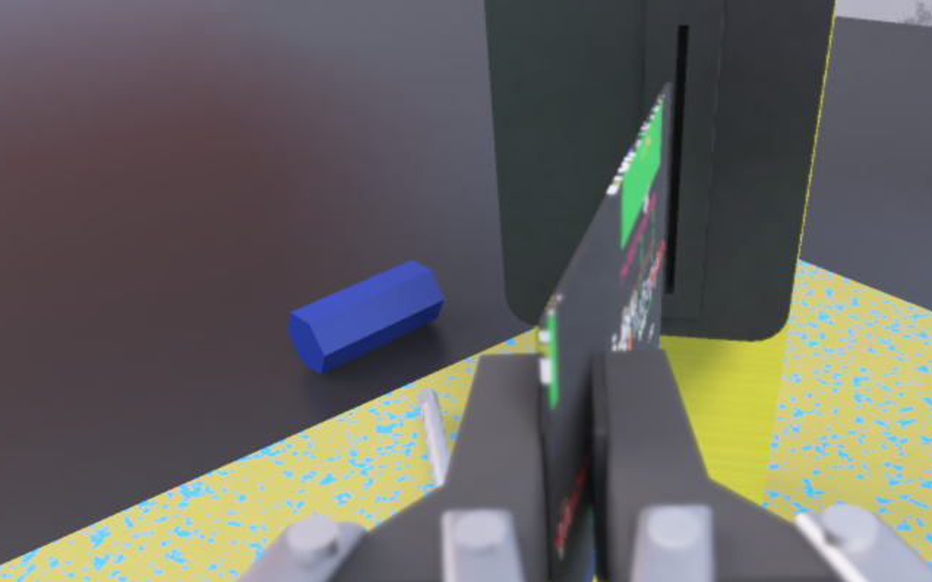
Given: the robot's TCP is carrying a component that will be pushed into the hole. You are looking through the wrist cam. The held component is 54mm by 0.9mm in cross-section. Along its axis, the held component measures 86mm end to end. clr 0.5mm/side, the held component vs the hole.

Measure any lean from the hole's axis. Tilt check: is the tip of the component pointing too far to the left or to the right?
right
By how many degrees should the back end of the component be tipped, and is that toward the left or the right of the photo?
2°, toward the right.
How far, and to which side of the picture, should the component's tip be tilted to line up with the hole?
2° to the left
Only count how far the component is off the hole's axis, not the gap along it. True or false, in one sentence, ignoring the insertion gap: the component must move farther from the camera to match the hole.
False, it must not move farther from the camera.
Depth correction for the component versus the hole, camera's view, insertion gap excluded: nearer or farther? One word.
nearer
